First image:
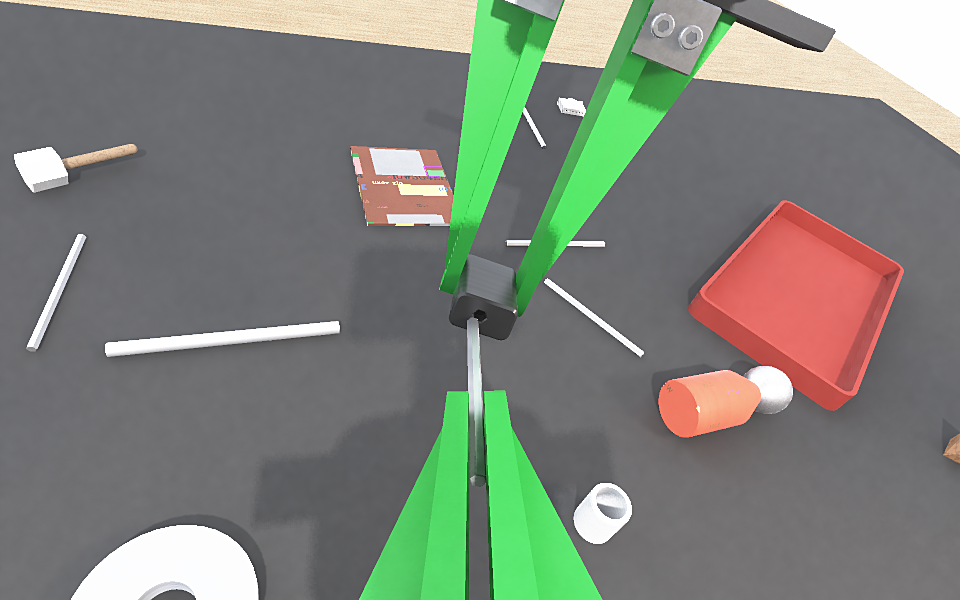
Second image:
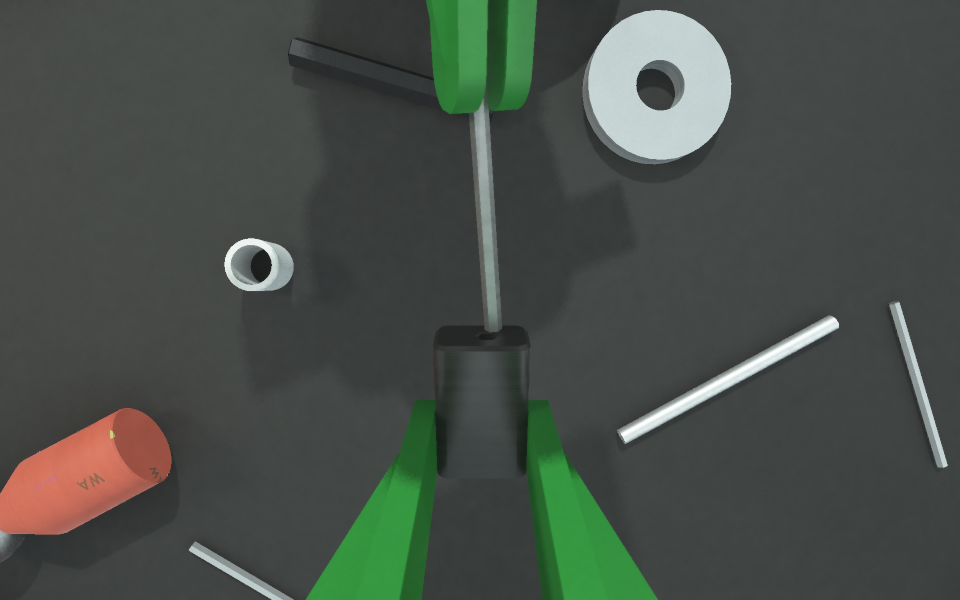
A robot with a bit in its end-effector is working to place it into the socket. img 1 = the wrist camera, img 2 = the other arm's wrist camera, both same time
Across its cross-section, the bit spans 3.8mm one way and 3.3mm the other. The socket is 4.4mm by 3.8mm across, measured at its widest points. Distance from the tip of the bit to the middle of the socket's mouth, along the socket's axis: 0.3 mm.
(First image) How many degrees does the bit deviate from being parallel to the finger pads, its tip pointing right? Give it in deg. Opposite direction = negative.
-0.8
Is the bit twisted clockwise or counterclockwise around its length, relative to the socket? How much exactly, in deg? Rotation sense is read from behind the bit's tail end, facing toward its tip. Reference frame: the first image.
counterclockwise, 2.1°
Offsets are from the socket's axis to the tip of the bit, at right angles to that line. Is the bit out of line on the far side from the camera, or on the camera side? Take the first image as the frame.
On the far side from the camera, 2 mm.
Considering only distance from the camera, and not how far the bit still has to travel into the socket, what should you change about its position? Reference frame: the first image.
Move it closer to the camera
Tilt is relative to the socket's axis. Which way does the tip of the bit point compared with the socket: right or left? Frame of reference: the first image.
Left
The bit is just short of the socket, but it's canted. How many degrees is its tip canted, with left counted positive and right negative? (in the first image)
+4.0°
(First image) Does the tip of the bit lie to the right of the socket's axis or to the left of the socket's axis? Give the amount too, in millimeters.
left, 2 mm
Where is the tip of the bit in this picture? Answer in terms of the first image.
(472, 321)
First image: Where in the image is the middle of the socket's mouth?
(479, 316)
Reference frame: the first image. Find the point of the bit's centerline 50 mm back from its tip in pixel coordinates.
(476, 425)
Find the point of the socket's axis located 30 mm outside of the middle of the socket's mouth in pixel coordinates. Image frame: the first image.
(475, 369)
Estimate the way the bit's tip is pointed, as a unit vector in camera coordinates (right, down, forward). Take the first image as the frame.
[-0.03, -0.46, 0.89]
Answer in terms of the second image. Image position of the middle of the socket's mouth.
(487, 335)
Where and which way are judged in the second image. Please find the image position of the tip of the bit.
(493, 329)
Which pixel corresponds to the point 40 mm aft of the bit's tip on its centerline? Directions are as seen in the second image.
(480, 141)
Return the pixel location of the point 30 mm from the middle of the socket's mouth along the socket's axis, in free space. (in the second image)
(487, 195)
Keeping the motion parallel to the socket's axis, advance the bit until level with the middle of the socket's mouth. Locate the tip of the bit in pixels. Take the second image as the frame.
(493, 331)
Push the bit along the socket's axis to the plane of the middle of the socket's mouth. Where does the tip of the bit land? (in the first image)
(472, 321)
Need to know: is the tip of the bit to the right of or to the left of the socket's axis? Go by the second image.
right
